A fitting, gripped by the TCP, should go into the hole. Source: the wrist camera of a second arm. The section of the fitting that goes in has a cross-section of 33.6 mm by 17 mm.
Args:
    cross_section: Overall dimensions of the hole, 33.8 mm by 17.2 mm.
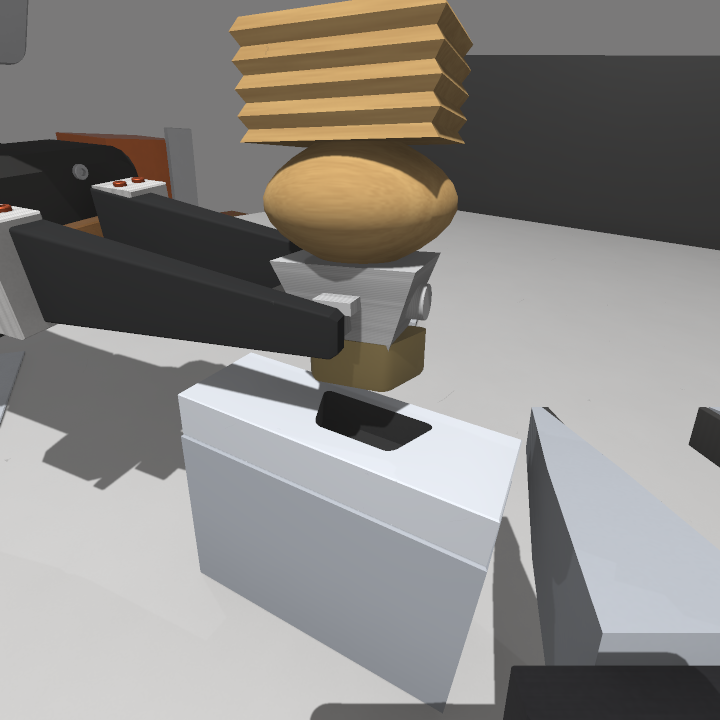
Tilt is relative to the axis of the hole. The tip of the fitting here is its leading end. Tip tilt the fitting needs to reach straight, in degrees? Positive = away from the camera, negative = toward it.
+4°
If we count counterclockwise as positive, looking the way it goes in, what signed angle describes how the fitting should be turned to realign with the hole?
-5°
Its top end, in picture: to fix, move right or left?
right
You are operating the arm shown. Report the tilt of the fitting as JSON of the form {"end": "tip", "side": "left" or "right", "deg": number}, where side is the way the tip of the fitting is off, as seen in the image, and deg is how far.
{"end": "tip", "side": "right", "deg": 5}
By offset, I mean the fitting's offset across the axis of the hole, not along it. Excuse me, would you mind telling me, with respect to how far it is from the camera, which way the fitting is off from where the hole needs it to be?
Too far from the camera
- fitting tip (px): [359, 374]
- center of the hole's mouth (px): [365, 421]
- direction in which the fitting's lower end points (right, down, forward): [0.00, 0.92, 0.40]
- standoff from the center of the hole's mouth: 9 mm
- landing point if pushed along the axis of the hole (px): [357, 401]
